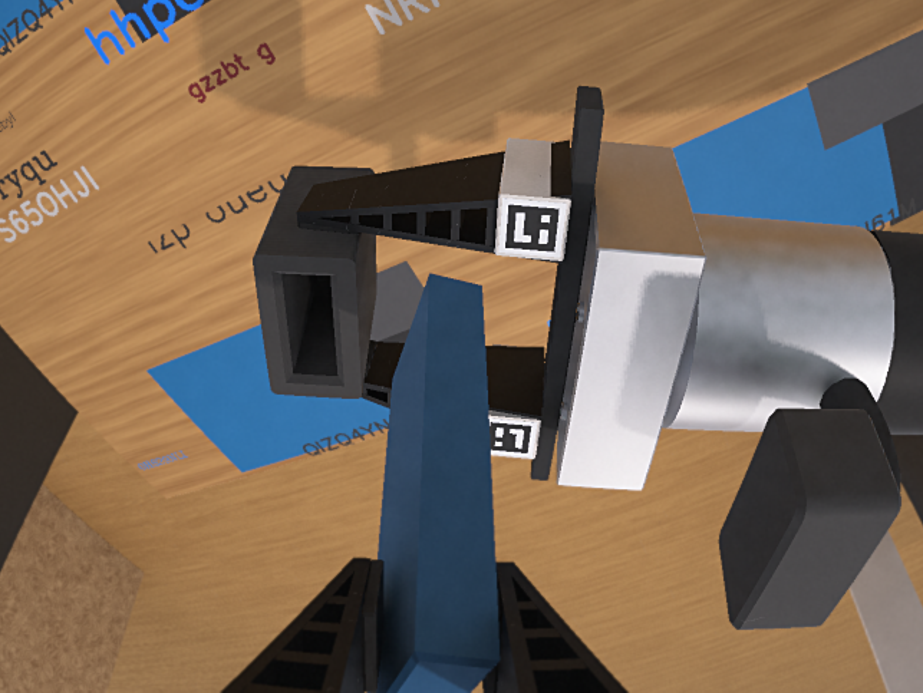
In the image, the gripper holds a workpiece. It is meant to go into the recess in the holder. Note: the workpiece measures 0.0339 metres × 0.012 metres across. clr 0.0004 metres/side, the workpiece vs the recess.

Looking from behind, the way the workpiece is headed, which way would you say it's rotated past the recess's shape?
Clockwise.
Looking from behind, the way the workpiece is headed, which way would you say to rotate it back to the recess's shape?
Counterclockwise.
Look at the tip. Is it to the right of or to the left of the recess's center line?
Right
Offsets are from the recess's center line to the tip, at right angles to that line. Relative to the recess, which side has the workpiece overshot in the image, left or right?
Right
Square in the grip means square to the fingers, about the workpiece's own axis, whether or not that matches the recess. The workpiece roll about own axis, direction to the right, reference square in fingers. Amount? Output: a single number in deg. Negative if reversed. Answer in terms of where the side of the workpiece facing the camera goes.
15
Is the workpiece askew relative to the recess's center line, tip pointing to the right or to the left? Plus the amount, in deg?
Left, 1°
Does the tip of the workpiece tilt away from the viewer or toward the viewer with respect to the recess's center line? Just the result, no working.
Toward
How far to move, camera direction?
21 mm away from the camera.
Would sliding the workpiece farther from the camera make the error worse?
No
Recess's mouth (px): (309, 332)
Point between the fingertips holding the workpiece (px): (432, 599)
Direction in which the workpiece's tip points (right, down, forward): [0.00, -0.49, 0.87]
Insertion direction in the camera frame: [0.01, -0.45, 0.89]
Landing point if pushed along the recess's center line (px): (436, 286)
